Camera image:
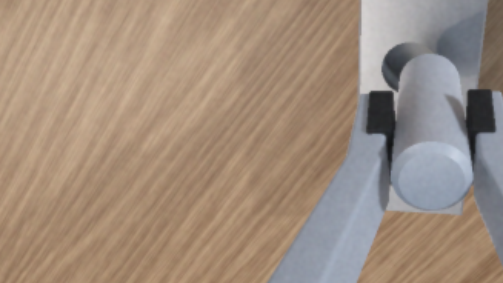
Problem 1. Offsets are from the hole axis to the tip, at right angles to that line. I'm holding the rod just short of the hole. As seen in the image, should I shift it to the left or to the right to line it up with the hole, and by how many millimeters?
To the left, 7 mm

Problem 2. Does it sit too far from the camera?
No.

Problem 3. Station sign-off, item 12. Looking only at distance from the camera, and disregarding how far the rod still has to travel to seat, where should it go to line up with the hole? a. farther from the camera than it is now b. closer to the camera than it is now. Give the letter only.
a
